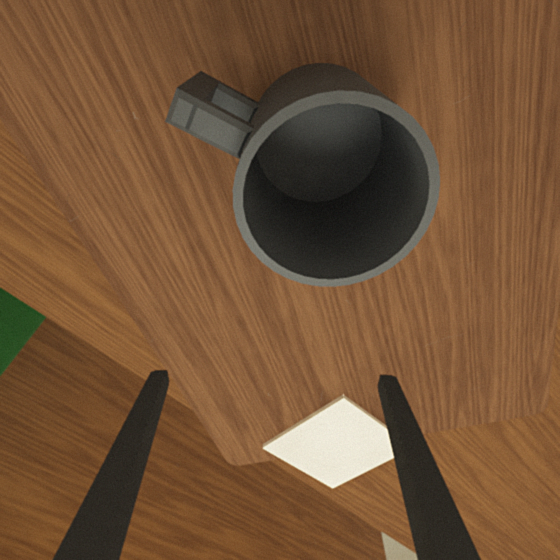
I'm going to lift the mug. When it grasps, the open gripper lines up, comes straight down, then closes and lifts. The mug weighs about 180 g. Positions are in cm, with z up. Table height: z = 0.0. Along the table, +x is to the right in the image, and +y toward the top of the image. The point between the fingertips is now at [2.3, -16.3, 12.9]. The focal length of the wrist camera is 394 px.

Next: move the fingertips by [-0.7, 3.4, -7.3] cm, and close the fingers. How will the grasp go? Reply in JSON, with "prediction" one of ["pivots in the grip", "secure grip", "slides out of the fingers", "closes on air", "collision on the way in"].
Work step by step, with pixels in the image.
Open fingertips: [181, 181] and [337, 185]
Their height above the table: 5.6 cm
Way in: clear.
The fingers overlap it by 2.5 cm from their tips.
Width at the pads: 0.3 cm
Once gripped, the pads press on it head-on.
Weight: about 180 g
Center of mass: [311, 155], 2.9 cm horizontally from the middle of where it's gripped
The pads can hold that.
Answer: {"prediction": "secure grip"}

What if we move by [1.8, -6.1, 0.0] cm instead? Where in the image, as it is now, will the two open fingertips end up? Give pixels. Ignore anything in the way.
[240, 485] and [403, 488]

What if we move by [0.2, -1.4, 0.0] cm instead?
[179, 405] and [377, 409]

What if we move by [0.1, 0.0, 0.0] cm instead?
[171, 375] and [381, 380]

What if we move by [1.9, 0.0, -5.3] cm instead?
[244, 277] and [397, 281]

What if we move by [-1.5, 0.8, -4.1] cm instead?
[151, 276] and [319, 280]

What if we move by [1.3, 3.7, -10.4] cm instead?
[237, 151] and [372, 154]

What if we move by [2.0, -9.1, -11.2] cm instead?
[260, 341] and [355, 344]
